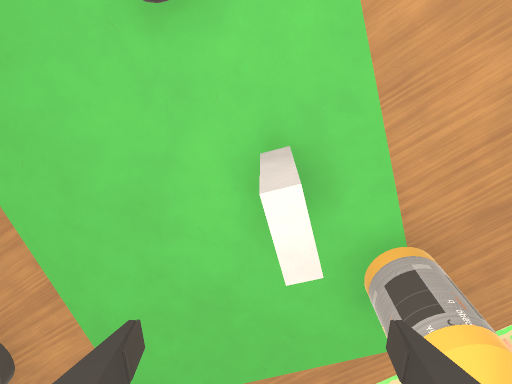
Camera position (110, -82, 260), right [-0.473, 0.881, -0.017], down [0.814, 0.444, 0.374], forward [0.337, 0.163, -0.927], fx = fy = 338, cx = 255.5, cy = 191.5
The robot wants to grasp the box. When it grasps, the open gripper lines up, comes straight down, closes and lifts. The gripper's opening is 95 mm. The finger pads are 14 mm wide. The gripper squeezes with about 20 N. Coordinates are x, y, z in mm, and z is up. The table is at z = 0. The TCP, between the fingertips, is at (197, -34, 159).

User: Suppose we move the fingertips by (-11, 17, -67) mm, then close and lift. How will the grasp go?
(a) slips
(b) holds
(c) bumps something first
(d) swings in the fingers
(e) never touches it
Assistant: e

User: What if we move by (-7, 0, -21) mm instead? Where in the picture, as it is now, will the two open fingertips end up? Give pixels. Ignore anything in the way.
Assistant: (164, 285) and (381, 285)

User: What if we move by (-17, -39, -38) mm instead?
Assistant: (104, 213) and (310, 212)

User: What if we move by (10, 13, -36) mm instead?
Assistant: (184, 302) and (372, 302)

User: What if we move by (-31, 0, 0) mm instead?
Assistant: (173, 275) and (440, 275)
